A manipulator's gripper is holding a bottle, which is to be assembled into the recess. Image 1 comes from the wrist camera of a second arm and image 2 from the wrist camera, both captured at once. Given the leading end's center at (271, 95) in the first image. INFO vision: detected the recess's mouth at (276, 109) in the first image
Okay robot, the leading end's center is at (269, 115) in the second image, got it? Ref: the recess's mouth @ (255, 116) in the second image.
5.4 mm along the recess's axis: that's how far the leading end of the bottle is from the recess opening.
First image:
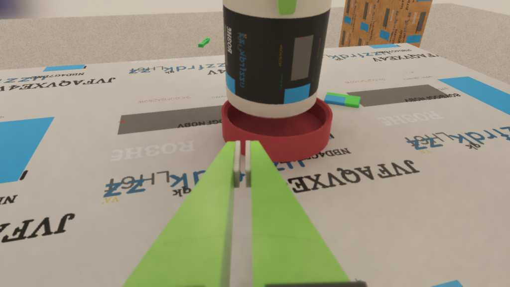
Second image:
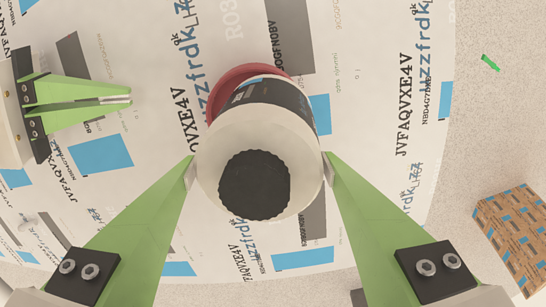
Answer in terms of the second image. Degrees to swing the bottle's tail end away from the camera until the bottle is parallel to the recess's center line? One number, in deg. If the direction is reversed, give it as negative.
0
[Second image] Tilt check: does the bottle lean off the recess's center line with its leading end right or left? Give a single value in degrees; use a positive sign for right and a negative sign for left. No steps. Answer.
6
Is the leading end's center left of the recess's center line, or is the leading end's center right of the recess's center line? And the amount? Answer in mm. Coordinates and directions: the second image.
Right, 10 mm
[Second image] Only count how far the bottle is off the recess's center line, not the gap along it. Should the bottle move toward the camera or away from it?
away
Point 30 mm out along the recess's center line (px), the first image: (278, 64)
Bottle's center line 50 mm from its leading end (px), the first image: (275, 18)
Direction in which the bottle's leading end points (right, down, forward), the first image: [-0.02, 0.79, 0.61]
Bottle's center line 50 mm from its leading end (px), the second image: (262, 151)
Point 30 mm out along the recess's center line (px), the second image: (253, 134)
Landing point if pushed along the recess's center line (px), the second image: (269, 112)
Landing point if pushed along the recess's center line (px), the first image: (270, 103)
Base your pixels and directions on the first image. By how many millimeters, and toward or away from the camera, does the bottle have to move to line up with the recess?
9 mm toward the camera.
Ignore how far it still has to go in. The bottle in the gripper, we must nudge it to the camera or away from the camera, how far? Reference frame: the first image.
To the camera, 9 mm.
